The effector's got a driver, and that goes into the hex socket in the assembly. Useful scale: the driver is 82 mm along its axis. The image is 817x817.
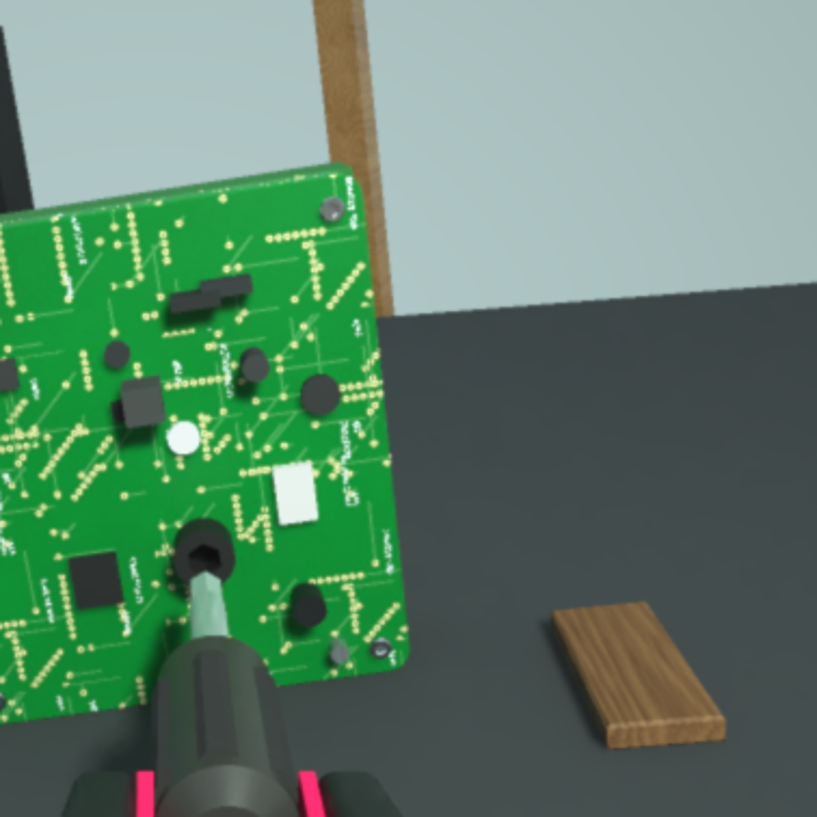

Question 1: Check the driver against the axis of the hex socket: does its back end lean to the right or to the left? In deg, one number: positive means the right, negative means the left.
0
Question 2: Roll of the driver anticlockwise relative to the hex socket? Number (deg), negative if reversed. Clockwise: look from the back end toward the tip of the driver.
-9
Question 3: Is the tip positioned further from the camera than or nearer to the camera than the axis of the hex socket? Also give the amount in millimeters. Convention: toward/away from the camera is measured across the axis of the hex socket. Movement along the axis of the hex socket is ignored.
Nearer, 0.5 mm
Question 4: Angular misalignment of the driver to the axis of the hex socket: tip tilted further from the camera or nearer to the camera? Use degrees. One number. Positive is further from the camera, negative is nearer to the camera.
3
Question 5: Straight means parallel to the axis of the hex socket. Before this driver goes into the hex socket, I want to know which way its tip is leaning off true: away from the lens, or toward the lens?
Away from the lens
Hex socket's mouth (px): (204,560)
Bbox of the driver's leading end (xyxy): [190, 571, 219, 601]
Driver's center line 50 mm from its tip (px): (216,714)
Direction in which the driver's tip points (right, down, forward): [0.01, -0.24, 0.97]
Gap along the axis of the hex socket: 13.5 mm
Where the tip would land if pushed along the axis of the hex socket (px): (202,557)
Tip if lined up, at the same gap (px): (207,589)
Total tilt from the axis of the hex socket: 3°
